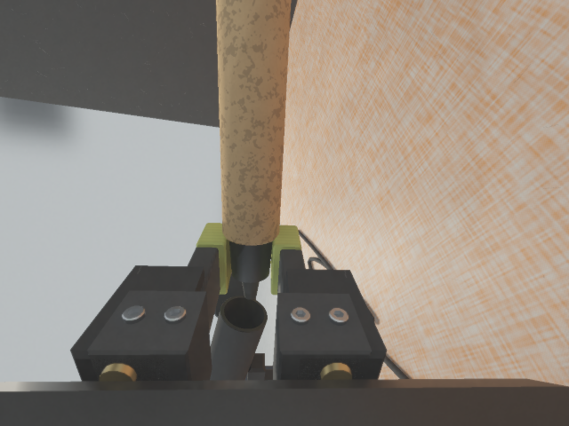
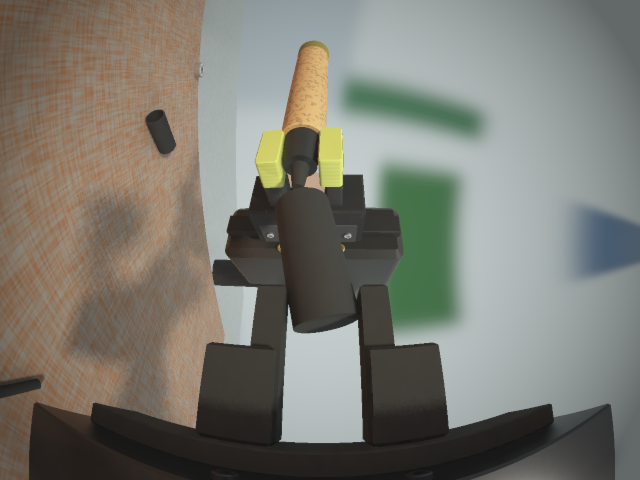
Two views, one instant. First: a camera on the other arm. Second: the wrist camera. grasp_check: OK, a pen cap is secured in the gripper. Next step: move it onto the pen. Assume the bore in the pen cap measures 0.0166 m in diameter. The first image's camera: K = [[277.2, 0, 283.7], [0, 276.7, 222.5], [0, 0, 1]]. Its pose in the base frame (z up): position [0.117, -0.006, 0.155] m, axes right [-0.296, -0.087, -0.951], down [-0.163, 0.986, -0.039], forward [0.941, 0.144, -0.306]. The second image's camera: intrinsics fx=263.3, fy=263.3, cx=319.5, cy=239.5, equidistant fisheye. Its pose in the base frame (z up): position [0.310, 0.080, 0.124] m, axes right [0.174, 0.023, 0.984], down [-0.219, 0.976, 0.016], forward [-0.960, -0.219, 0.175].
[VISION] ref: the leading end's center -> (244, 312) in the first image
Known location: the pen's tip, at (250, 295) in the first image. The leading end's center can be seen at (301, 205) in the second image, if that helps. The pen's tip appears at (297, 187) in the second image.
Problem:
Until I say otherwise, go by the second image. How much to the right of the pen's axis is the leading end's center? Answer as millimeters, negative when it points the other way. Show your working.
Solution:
Leading end at (301, 205), pen at (297, 187)
Gap along the axis ≈ 8.8 mm
Pushed straight on, it lands at (303, 185)
Its miss has a component of 5.6 px to the right
Scale that way ≈ 2.63 px/mm
Offset = 5.6 / 2.63 = 2.1 mm
Answer: +2.1

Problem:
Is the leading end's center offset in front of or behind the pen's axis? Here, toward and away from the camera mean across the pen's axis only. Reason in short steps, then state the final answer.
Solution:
Leading end at (301, 205), pen at (297, 187)
Gap along the axis ≈ 8.8 mm
Pushed straight on, it lands at (303, 185)
Its miss has a component of 2.4 px toward the viewer
Scale that way ≈ 1.52 px/mm
Offset = 2.4 / 1.52 = 1.6 mm
Answer: In front

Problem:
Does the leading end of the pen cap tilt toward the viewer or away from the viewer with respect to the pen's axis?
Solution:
Away

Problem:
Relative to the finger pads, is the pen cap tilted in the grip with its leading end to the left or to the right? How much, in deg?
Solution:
Left, 12°

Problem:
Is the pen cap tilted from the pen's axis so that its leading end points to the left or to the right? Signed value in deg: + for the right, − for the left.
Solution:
-12

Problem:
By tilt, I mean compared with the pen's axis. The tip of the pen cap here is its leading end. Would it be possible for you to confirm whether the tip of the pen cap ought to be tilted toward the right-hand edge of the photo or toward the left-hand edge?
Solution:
It ought to be tilted toward the right-hand edge.

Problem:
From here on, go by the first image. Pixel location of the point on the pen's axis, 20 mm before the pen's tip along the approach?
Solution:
(250, 336)

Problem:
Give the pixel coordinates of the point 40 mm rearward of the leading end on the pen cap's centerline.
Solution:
(224, 374)

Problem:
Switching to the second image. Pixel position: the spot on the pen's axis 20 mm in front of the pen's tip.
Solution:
(293, 234)

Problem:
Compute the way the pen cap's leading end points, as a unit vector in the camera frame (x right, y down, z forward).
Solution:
[-0.20, -0.84, 0.51]

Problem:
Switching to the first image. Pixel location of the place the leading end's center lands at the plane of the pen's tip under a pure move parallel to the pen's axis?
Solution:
(244, 294)

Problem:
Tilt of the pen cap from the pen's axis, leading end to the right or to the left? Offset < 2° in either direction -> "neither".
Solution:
Right
